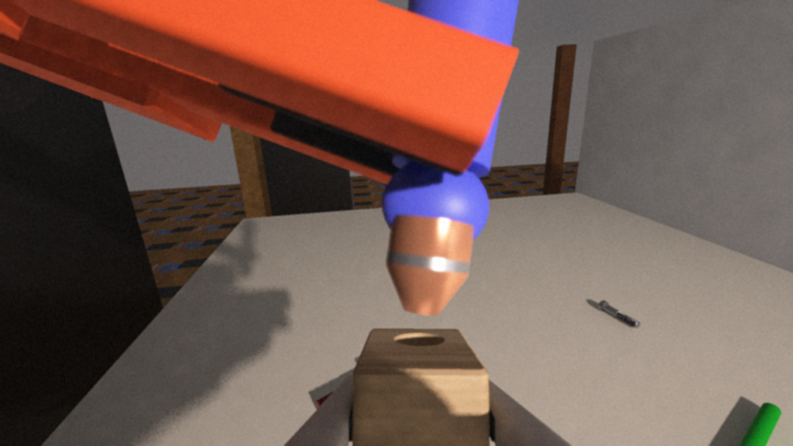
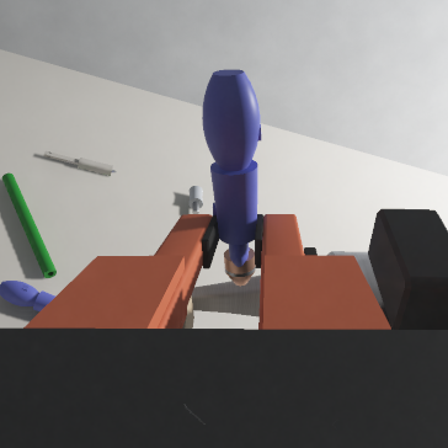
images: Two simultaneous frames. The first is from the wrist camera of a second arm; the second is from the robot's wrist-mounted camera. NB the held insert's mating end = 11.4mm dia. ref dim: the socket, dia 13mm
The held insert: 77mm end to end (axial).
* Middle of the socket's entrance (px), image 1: [419, 339]
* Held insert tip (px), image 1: [420, 311]
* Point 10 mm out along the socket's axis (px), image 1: [419, 300]
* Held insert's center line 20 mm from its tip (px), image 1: [440, 168]
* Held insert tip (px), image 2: [240, 282]
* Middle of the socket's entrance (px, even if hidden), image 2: [126, 309]
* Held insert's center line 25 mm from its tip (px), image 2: [237, 223]
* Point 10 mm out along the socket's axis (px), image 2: [121, 291]
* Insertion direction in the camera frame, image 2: [0.04, 0.81, 0.58]
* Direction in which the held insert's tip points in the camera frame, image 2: [0.04, 0.88, 0.47]
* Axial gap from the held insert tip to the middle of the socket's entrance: 15 mm
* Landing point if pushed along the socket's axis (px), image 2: [242, 310]
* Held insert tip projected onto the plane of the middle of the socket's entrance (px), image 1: [421, 427]
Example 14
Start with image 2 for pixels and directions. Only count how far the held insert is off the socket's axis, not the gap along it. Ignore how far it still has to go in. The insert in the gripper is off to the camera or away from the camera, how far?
To the camera, 12 mm.
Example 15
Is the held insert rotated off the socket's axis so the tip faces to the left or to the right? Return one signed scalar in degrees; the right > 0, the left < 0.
-1
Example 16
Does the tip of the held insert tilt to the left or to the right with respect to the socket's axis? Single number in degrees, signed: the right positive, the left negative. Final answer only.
-1
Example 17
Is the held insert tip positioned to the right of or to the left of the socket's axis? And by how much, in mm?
45 mm right
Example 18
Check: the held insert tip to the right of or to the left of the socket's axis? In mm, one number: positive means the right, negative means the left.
45
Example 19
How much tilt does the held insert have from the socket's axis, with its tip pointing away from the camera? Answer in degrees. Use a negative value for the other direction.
-8
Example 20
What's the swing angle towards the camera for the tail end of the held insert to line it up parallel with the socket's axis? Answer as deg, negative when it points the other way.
8
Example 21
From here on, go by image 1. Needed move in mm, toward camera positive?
-47 mm
